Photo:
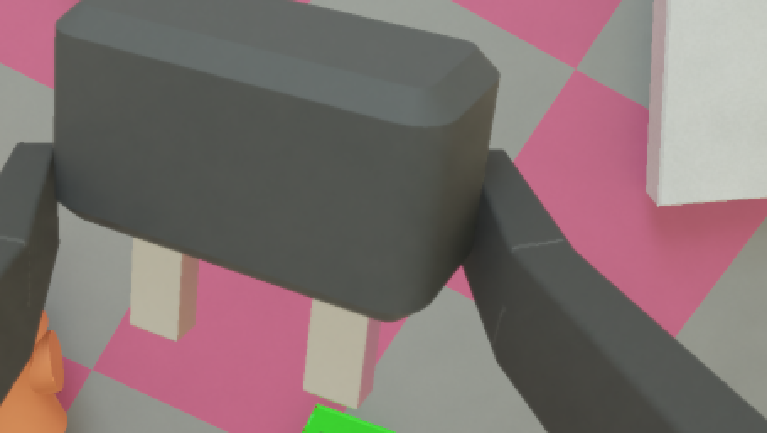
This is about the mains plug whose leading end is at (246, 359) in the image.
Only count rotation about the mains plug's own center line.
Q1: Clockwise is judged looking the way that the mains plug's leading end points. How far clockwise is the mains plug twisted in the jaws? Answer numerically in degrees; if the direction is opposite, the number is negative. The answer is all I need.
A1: 29
